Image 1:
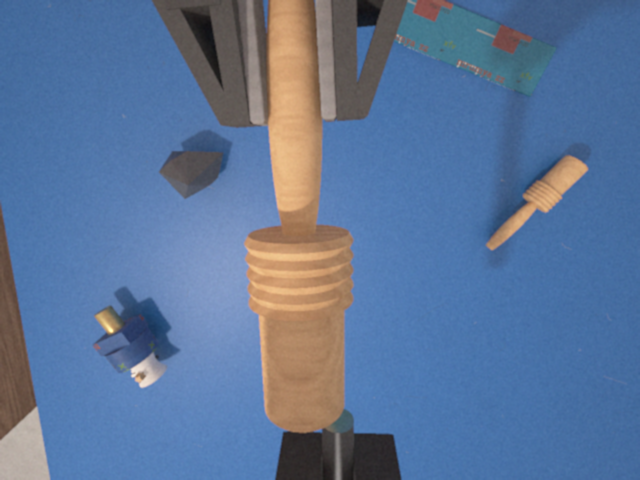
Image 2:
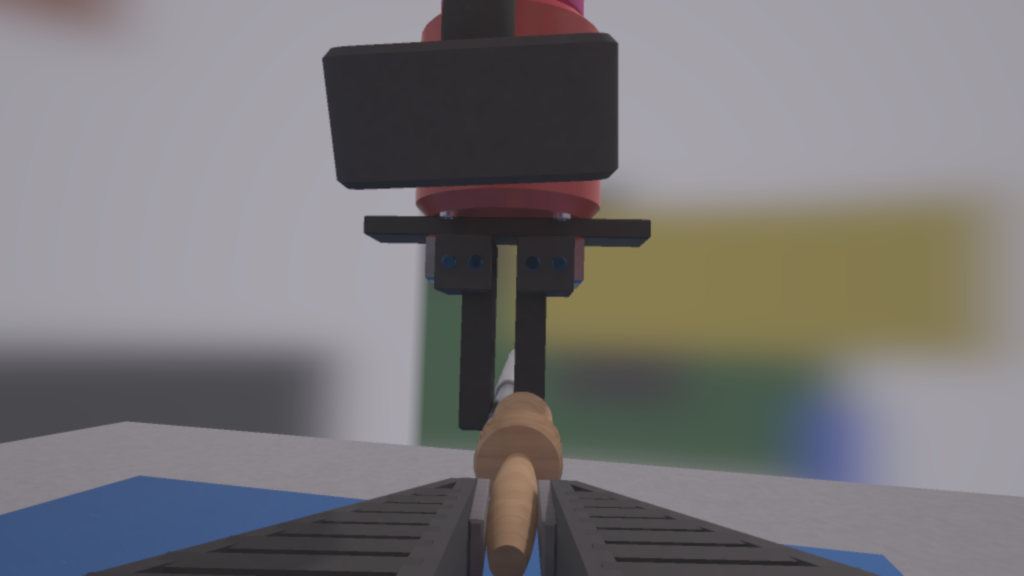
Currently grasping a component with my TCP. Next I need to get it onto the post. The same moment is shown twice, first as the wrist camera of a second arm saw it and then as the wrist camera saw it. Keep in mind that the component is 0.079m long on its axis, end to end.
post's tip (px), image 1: [337, 419]
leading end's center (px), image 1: [304, 402]
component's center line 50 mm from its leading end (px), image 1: [296, 155]
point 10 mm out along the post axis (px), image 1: [337, 381]
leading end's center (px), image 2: [522, 420]
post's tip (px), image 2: [499, 423]
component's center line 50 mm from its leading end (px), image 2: [515, 490]
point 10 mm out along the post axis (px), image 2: [497, 431]
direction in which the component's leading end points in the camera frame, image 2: [0.05, -0.07, 1.00]
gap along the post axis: 6.5 mm
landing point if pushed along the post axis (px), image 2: [523, 415]
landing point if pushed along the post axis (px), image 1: [305, 427]
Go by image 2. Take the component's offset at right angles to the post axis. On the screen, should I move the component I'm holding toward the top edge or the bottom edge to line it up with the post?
bottom
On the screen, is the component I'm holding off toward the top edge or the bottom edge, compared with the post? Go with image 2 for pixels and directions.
top
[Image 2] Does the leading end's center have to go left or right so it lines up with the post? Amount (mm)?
left, 6.9 mm
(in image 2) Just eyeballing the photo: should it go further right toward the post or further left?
It should go further left.
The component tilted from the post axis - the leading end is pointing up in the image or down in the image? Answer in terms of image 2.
up
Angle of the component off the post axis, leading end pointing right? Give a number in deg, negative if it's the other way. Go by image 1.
0
